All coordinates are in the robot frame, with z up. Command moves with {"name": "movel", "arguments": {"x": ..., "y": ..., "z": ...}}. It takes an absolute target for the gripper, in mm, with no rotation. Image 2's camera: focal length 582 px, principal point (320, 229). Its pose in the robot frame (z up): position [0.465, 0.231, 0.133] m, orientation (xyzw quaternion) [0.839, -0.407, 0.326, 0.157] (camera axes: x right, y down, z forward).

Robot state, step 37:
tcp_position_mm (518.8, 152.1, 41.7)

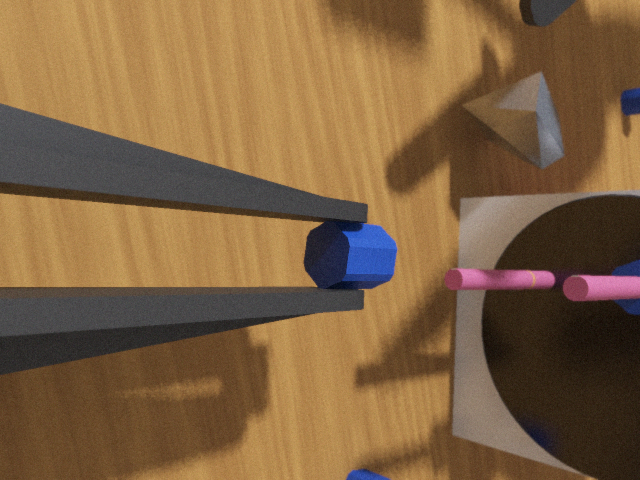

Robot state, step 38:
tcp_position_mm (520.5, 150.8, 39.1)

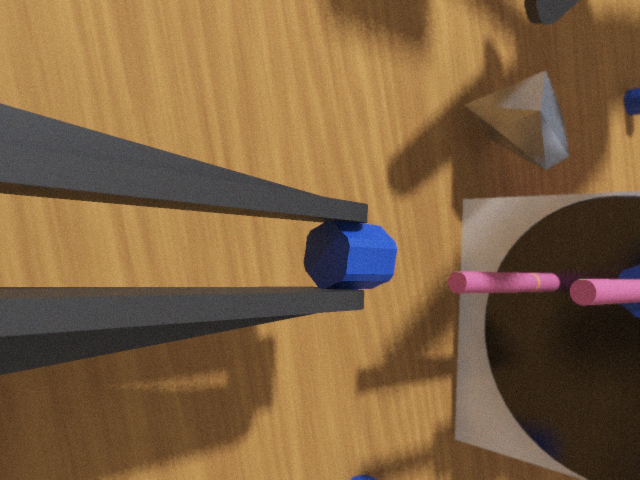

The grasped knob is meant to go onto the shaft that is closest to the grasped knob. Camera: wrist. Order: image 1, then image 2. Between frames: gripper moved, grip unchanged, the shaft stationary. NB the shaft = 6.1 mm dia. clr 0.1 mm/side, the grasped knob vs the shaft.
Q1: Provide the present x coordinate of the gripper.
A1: 520.5
